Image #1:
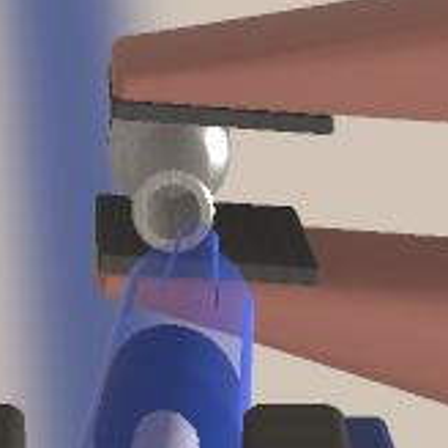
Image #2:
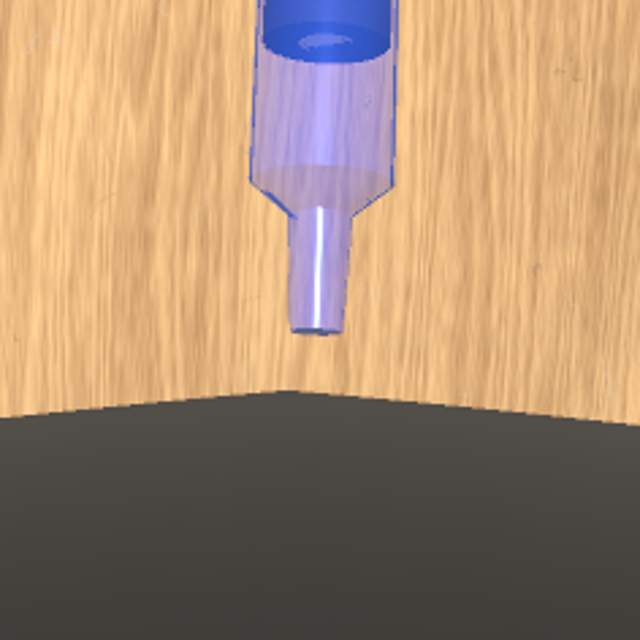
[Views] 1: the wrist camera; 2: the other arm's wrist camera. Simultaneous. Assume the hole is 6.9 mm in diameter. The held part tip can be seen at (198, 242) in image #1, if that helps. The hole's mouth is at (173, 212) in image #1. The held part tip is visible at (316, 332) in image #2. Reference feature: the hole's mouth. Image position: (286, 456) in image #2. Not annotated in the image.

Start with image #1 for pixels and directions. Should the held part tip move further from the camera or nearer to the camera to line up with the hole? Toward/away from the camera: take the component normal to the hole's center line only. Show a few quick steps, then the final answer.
Image #1: tip at (198, 242), hole at (173, 212)
Image #2: tip at (316, 332), hole at (286, 456)
Let g be the gap along the axis, d the offset away from image #1's camera, and s the offset to the right in image #1
s ≈ 2.7 mm
In image #1 it looks 3.0 mm out along the axis: 0.46 g + 0.89 d - 0.02 s = 3.0
In image #2 it looks 10.9 mm out along the axis: 1.0 g - 0.02 d - 0.09 s = 10.9
Solving: g = 11.1 mm, d = -2.3 mm
Answer: Further

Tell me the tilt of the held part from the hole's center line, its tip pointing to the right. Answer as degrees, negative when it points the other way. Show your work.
Tip at (198, 242)
30 mm back along its center line: (169, 420)
If it were straight, that would be at (217, 444)
The difference has a component of 46.1 px to the left
At about 12.24 px/mm, that's 46.1 / 12.24 = 3.8 mm
Its rear end leans asin(3.8 / 30) = 7° that way, so its tip points to the right
Answer: 7

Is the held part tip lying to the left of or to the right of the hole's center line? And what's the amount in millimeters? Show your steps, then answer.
Tip at (198, 242), hole at (173, 212)
Gap along the axis ≈ 11.2 mm
Pushed straight in, it lands at (193, 192)
Its miss has a component of 21.6 px to the right
Scale that way ≈ 8.12 px/mm
Offset = 21.6 / 8.12 = 2.7 mm
Answer: Right, 2.7 mm

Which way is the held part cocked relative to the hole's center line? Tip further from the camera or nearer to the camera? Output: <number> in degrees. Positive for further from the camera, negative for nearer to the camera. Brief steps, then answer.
If it were straight, the held part would be seen about 29° from end-on
It's seen about 26° from end-on
Its rear end leans 29 - 26 = 3° nearer to the camera, so its tip points further from the camera
Answer: 3

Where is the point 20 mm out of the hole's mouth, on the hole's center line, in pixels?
(178, 313)

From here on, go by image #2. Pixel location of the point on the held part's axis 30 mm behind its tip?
(327, 12)

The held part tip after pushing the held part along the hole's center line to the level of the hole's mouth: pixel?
(316, 458)
